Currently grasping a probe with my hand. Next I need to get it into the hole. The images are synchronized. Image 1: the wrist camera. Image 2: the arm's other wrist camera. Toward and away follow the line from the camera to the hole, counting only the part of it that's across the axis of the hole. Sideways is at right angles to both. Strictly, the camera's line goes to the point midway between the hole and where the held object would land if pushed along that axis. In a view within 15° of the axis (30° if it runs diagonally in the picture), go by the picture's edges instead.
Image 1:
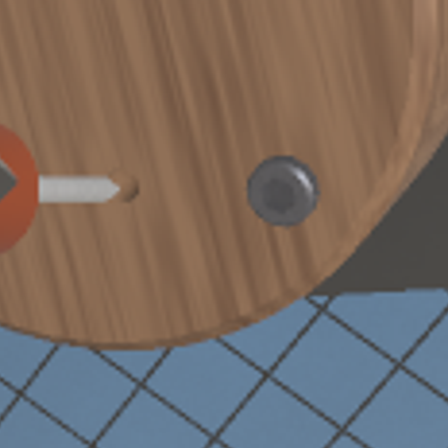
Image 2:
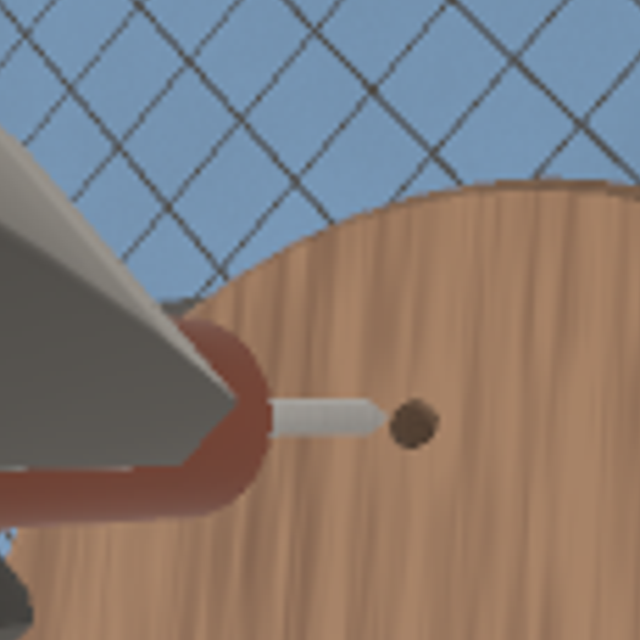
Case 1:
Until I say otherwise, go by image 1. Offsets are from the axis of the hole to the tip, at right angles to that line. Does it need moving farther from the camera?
Yes.
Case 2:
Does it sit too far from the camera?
No.
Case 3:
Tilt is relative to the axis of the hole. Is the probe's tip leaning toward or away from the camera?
It's leaning away from the camera.
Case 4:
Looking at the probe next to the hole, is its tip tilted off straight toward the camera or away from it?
Its tip is tilted off away from the camera.
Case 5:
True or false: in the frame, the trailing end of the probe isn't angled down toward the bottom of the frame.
True
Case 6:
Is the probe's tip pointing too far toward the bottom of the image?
Yes
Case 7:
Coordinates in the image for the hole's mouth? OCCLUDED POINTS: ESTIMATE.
x=122, y=184
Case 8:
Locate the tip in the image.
x=118, y=189
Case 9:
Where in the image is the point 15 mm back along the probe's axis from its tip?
x=40, y=189
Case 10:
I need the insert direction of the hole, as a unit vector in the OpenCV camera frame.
[0.51, -0.36, 0.78]
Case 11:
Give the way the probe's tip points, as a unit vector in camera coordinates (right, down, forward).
[0.54, 0.00, 0.84]
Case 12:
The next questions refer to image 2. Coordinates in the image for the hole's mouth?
x=414, y=423
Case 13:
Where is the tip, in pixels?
x=385, y=417
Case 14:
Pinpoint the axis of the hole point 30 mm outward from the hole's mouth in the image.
x=197, y=224
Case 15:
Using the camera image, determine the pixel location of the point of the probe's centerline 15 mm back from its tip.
x=273, y=417
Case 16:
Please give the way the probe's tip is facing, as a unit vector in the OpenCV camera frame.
[0.54, 0.00, 0.84]
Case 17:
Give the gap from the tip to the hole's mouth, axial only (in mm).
2 mm
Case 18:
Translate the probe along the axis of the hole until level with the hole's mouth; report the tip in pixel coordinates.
x=401, y=431
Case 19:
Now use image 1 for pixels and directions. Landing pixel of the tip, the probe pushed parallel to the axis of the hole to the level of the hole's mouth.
x=129, y=179
